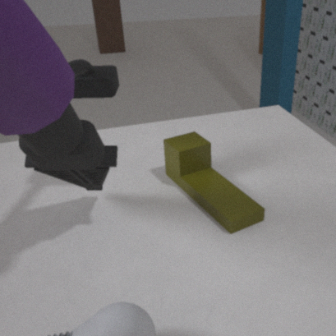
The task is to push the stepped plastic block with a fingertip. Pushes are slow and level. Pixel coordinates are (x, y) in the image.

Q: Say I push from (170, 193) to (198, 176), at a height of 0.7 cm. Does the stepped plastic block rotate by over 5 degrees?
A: Yes
